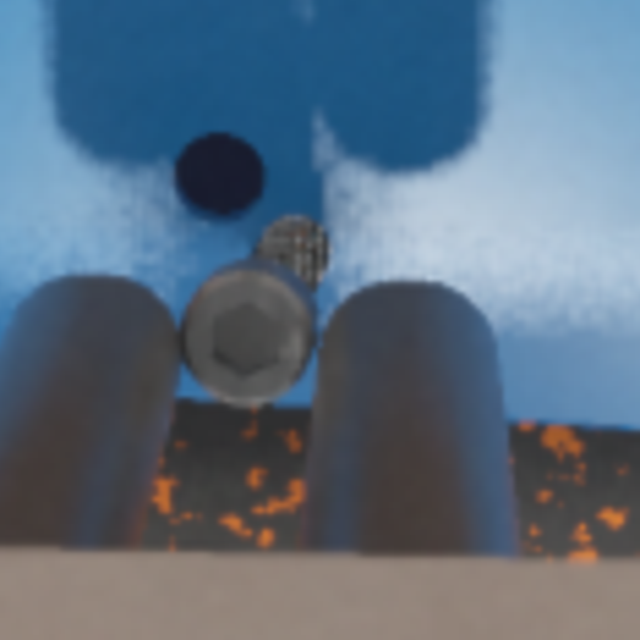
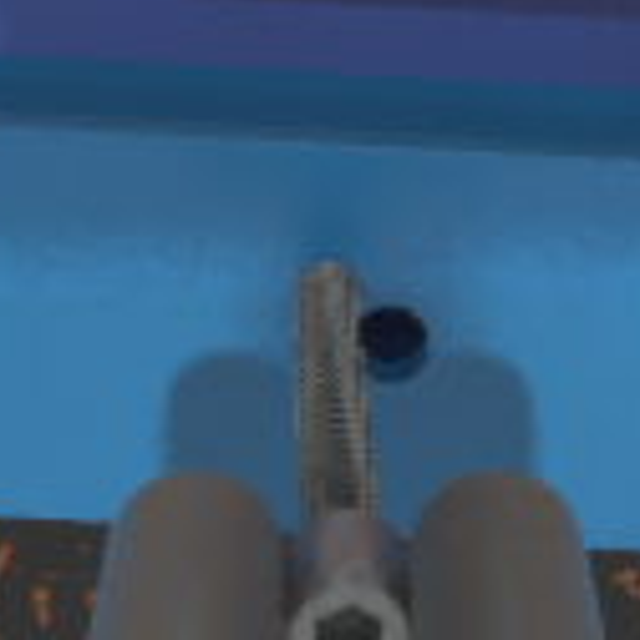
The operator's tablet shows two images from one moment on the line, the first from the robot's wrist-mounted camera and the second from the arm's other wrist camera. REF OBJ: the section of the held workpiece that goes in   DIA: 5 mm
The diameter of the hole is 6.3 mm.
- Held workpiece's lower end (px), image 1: (296, 250)
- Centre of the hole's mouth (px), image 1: (219, 178)
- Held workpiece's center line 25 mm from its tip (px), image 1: (249, 331)
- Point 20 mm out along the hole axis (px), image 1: (196, 262)
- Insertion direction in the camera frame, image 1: [0.00, -0.17, 0.98]
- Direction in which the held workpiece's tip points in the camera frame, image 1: [0.07, -0.08, 0.99]
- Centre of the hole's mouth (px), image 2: (390, 344)
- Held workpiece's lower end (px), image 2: (324, 288)
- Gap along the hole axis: 0.4 mm
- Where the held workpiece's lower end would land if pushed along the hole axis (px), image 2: (324, 285)
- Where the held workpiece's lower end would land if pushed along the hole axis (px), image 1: (296, 248)
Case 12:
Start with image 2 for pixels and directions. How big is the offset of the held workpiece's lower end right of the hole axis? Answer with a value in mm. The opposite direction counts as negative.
-5.2
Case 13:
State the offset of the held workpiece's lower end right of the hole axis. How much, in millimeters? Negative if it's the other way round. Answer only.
-5.2
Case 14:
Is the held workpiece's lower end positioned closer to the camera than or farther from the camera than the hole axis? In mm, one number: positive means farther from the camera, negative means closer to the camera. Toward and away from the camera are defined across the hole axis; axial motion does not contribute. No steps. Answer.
-4.8
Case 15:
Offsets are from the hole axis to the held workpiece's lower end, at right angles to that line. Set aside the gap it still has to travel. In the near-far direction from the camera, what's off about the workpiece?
It's too near the camera.
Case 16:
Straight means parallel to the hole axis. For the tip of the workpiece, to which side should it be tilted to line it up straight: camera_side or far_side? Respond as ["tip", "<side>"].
["tip", "far_side"]
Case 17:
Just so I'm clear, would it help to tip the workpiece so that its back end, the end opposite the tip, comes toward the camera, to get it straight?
Yes
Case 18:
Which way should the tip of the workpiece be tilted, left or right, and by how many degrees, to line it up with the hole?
Right, 4 degrees
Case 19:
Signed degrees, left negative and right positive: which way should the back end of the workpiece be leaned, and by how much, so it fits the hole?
-4°
